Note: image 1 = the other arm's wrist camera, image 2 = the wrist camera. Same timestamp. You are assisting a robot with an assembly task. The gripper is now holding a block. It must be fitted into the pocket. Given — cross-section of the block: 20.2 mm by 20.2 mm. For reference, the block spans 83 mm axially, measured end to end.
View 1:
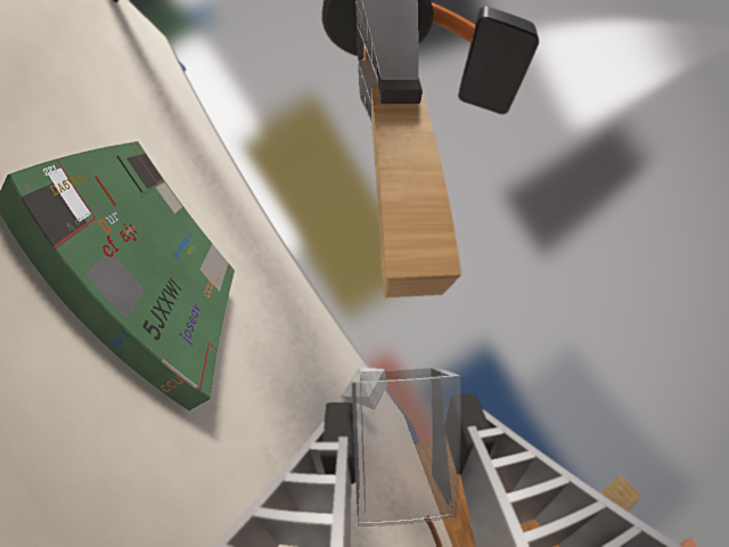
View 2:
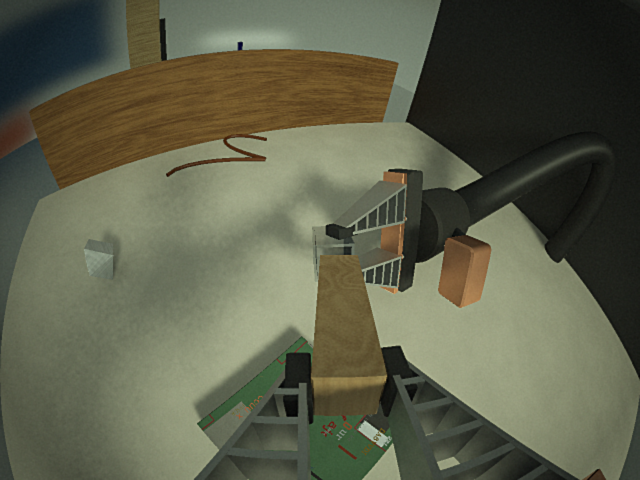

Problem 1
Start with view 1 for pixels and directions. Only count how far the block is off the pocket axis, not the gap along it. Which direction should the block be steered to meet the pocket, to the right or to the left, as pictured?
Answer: It should be steered to the left.
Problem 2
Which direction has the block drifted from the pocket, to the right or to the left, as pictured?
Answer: It has drifted to the right.
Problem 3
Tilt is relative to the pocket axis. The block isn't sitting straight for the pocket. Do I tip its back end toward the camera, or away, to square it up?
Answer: Toward
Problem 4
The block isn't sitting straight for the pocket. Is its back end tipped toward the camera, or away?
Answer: Away
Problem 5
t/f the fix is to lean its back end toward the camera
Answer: true
